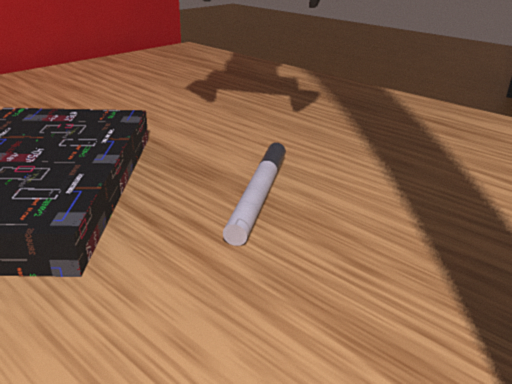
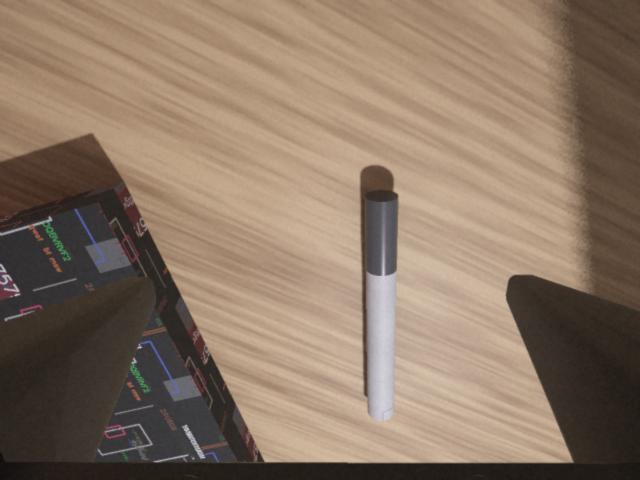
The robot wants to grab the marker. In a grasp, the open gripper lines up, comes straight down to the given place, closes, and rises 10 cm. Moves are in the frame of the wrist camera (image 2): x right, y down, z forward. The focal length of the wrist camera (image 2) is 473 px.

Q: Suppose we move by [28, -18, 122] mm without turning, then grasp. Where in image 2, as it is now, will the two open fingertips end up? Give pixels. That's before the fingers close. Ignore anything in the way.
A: [297, 227] and [466, 226]

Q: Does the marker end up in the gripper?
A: Yes
